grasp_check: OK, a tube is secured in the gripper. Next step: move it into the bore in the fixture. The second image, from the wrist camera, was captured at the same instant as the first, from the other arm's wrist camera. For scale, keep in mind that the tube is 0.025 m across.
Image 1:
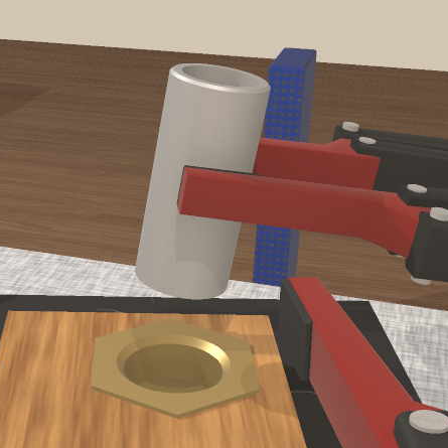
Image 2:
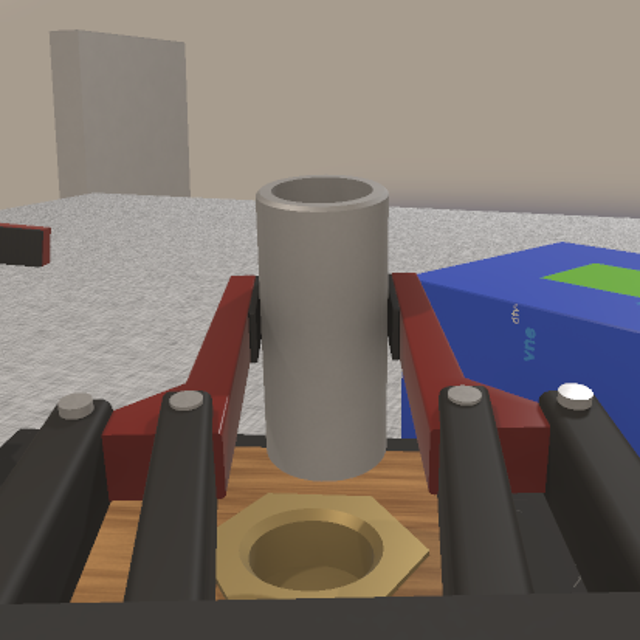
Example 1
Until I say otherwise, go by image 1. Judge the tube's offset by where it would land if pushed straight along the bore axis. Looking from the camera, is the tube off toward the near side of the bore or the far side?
Far side

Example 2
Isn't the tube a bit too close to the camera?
No

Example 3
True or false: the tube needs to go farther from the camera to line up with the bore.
False

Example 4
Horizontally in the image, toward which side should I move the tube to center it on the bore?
The left.

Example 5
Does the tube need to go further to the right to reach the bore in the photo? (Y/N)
N

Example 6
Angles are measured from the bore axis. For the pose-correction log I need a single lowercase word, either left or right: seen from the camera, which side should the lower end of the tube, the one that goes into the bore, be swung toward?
right

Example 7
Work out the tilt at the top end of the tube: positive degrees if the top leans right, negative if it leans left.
+8°

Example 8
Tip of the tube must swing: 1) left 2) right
2
